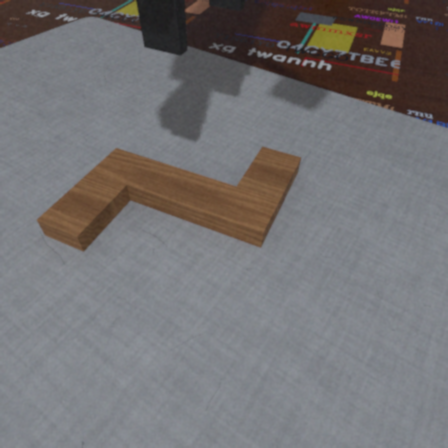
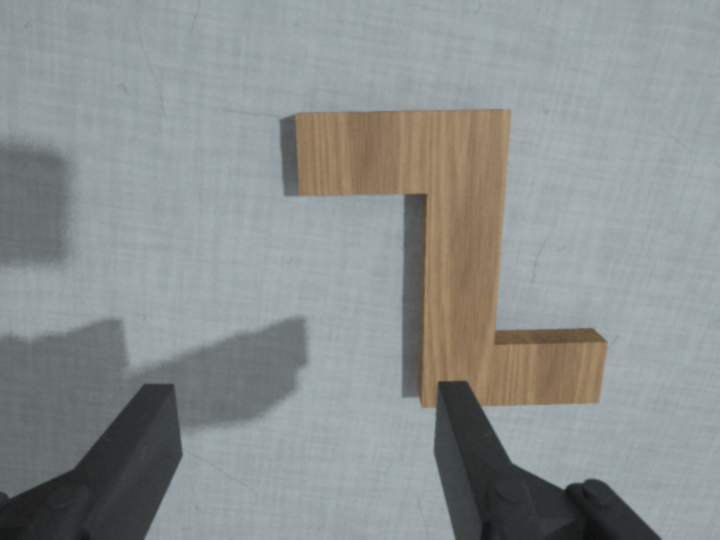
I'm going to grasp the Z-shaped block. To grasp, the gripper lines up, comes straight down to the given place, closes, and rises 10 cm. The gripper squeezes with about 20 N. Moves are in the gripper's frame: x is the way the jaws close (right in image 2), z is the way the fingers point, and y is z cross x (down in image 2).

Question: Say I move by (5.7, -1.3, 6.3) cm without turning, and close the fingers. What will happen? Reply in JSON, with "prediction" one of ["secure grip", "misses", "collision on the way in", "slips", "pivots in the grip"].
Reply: {"prediction": "misses"}
